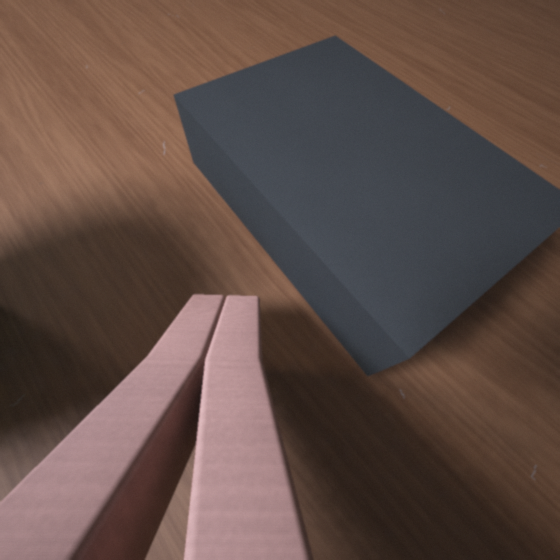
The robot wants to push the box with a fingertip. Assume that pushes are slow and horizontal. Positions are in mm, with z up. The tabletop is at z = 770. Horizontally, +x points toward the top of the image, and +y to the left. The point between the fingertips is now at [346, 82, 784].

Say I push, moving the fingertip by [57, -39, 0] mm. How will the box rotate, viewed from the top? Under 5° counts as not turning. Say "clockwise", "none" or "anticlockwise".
none
